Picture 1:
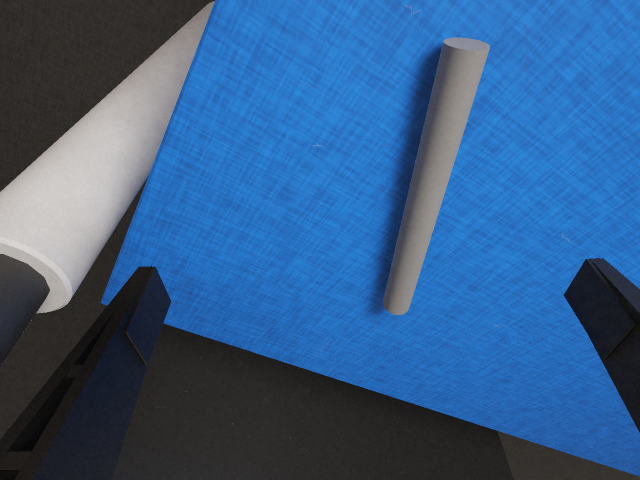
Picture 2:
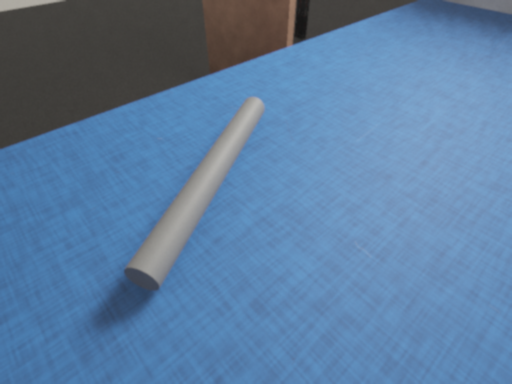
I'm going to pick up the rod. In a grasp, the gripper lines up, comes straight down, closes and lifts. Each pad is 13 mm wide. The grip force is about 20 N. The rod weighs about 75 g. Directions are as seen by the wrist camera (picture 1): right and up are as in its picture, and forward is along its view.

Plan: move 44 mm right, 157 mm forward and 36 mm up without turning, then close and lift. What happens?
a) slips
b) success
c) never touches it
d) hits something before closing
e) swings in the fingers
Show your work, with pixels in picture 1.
Open fingertips: (327, 203) and (482, 200)
Their height above the table: 13 mm
Way in: clear.
The fingers overlap it by 10 mm from their tips.
Width at the pads: 21 mm
Once gripped, the pads press on it about 10° from head-on.
Weight: about 75 g
Center of mass: (421, 208), 7 mm horizontally from the middle of where it's gripped
The pads can hold that.
Answer: b

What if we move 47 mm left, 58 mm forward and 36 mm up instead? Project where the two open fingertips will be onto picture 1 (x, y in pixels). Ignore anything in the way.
(108, 179) and (361, 174)

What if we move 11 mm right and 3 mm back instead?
(205, 285) and (627, 278)
